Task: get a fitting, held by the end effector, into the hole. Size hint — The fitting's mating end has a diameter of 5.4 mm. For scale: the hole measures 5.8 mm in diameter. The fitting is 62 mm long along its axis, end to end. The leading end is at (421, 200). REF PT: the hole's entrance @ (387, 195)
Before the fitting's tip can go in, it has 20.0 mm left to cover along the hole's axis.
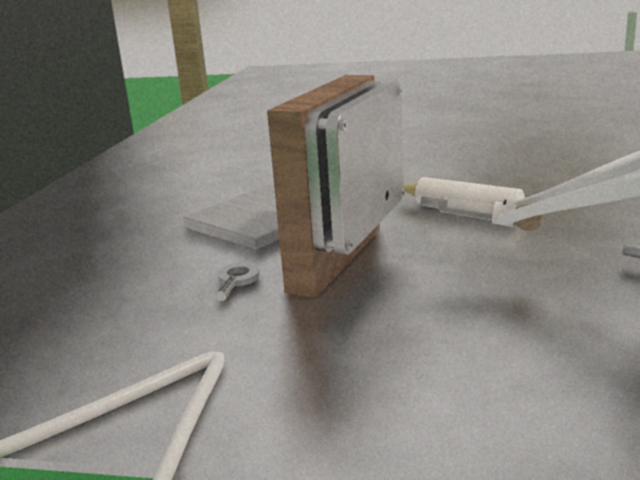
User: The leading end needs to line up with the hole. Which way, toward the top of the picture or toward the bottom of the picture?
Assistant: up
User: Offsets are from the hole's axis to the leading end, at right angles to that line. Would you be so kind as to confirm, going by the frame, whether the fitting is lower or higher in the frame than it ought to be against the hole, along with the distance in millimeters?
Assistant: Lower, 1.1 mm
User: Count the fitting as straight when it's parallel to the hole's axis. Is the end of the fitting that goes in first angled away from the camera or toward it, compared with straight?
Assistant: toward
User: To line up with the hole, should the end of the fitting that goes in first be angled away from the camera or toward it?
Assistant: away
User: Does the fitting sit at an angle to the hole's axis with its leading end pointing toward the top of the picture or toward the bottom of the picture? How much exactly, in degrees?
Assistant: 4° up
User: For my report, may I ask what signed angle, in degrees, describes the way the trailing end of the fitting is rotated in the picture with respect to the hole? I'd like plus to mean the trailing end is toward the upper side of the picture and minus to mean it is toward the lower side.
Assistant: -4°
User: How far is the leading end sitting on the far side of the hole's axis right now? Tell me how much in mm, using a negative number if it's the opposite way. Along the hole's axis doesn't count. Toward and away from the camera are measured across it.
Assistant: -0.5
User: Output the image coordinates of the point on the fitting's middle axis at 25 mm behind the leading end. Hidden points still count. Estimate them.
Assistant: (467, 207)
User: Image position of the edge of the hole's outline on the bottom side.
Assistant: (386, 200)
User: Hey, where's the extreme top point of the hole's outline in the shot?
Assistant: (387, 190)
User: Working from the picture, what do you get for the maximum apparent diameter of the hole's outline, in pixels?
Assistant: 10
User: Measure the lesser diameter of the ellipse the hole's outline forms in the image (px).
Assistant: 3
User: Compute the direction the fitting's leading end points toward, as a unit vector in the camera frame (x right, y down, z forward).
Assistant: [-0.92, -0.17, 0.35]
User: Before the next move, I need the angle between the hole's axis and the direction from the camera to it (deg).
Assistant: 71
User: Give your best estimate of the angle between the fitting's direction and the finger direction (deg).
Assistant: 29
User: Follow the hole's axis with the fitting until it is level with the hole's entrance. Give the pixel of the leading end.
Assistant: (386, 197)
